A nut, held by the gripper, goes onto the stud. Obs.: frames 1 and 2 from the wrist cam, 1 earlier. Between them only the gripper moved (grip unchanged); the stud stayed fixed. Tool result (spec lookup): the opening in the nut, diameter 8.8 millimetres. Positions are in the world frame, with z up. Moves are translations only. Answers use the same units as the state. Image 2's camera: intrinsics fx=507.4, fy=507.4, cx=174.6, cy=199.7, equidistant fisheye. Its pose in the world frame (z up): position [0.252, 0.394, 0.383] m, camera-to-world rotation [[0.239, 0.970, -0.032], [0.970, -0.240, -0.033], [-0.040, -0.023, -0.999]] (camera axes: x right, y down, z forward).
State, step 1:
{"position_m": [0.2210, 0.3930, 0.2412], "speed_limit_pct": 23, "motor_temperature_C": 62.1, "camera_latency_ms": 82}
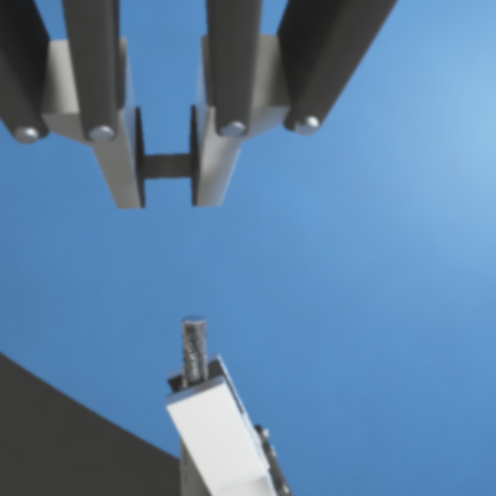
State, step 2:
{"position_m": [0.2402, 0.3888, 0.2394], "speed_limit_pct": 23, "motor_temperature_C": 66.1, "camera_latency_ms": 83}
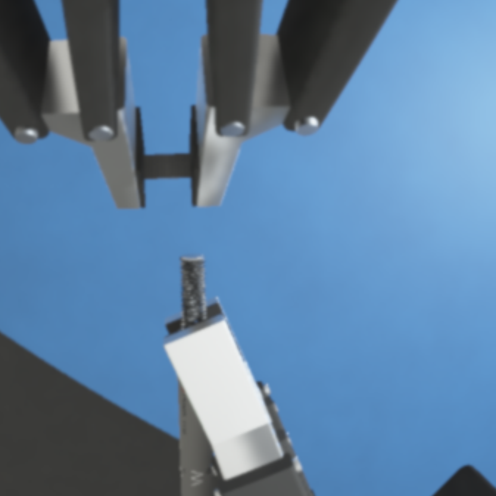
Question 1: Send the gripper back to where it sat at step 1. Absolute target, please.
[0.2210, 0.3930, 0.2412]
